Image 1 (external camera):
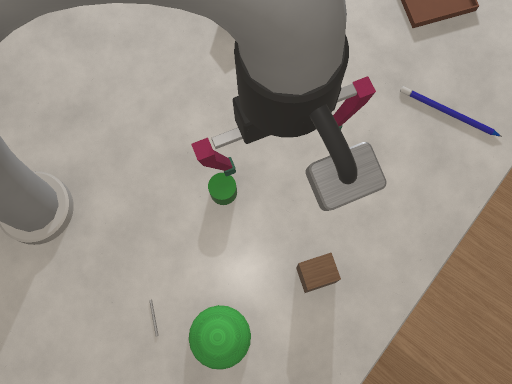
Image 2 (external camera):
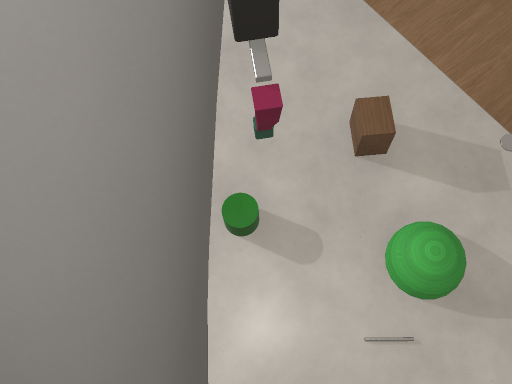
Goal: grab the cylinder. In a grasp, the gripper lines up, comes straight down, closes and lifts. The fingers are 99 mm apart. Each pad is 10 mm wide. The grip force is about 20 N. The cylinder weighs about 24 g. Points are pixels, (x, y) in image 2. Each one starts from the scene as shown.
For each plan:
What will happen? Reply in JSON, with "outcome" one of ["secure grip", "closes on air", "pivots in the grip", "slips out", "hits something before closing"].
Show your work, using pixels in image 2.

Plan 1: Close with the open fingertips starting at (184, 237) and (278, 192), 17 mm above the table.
Way in: clear.
The fingers overlap it by 11 mm from their tips.
Width at the pads: 33 mm
Once gripped, the pads press on it head-on.
Weight: about 24 g
Center of mass: (240, 214), 3 mm horizontally from the middle of where it's gripped
The pads can hold that.
Answer: {"outcome": "secure grip"}

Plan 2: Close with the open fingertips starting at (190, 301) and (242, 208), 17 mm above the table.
Way in: a finger hits the cylinder at (252, 198).
Answer: {"outcome": "hits something before closing"}

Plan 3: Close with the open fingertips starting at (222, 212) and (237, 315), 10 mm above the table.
Way in: a finger hits the cylinder at (223, 203).
Answer: {"outcome": "hits something before closing"}

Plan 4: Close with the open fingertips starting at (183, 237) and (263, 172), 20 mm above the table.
Way in: clear.
The fingers overlap it by 8 mm from their tips.
They meet a corner or a slope.
That's too steep for friction to hold.
Answer: {"outcome": "slips out"}
